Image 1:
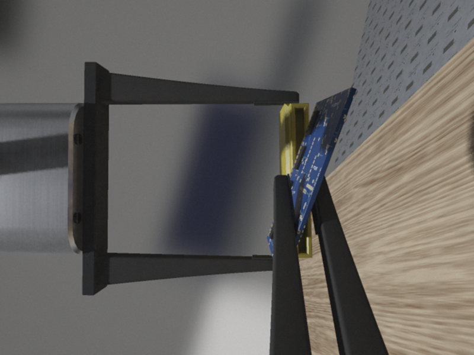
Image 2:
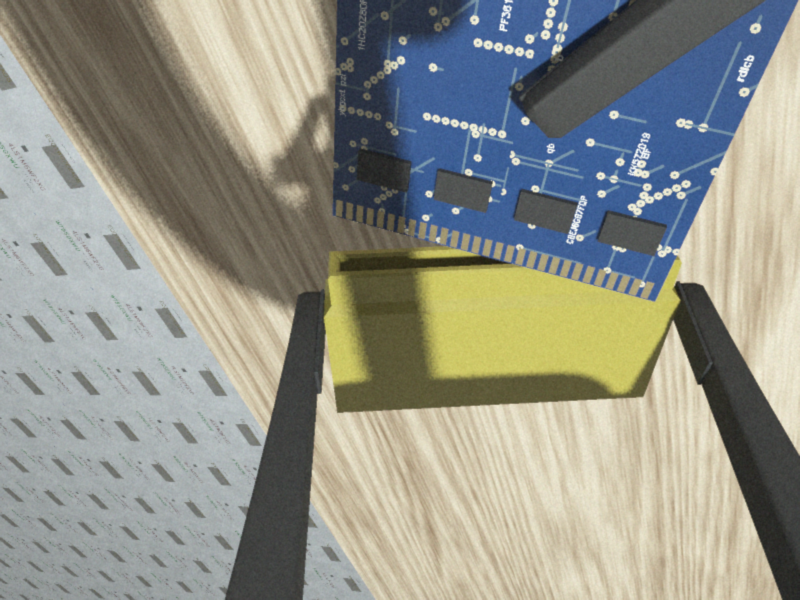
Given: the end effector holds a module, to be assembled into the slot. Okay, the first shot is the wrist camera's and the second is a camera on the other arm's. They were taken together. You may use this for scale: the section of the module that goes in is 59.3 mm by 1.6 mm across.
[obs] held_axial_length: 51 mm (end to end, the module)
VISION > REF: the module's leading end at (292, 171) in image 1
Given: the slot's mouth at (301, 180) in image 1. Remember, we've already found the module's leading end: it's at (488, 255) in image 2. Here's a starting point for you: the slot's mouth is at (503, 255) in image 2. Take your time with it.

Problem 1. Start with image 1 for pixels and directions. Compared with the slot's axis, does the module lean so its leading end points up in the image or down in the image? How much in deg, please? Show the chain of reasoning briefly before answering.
Leading end at (292, 171)
50 mm back along its center line: (316, 186)
If it were straight, that would be at (314, 169)
The difference has a component of 17.6 px down in the image
At about 3.46 px/mm, that's 17.6 / 3.46 = 5.1 mm
Its rear end leans asin(5.1 / 50) = 6° that way, so its leading end points up in the image
Final answer: Up, 6°
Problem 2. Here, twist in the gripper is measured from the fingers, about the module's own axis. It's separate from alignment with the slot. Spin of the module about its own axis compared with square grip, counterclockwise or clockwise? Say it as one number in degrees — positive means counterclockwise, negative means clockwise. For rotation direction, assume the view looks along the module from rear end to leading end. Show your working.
Across its leading end, its midline runs from (269, 236) to (317, 105)
Square in the fingers, that would run from (293, 240) to (292, 101)
So it's rolled about 21° clockwise
Final answer: -21
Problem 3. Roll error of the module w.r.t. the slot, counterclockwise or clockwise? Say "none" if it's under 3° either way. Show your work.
Across its leading end, its midline runs from (269, 236) to (317, 105)
Matched to the slot, that would run from (293, 240) to (292, 101)
So it's rolled about 21° clockwise
Final answer: Clockwise
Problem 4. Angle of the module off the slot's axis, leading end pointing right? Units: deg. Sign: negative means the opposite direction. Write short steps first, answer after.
Leading end at (292, 171)
50 mm back along its center line: (316, 186)
If it were straight, that would be at (314, 169)
The difference has a component of 2.4 px right
At about 3.47 px/mm, that's 2.4 / 3.47 = 0.7 mm
Its rear end leans asin(0.7 / 50) = 1° that way, so its leading end points left
Final answer: -1
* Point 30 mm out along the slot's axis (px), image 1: (313, 181)
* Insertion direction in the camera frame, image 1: [0.01, 0.00, 1.00]
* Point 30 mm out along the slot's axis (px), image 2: (520, 110)
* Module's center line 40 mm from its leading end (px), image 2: (537, 35)
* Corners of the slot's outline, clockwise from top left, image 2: (339, 256), (661, 241), (668, 254), (339, 269)
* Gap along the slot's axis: 3.7 mm
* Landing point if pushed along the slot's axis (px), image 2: (486, 270)
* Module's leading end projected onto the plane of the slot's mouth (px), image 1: (291, 172)
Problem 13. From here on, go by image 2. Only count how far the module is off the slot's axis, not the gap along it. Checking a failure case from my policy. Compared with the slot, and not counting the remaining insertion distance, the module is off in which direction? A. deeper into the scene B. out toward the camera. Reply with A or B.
B
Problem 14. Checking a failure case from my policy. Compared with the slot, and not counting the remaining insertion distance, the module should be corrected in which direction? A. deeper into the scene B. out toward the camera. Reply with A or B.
A
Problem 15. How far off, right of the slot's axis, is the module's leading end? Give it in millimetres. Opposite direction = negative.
-2.7
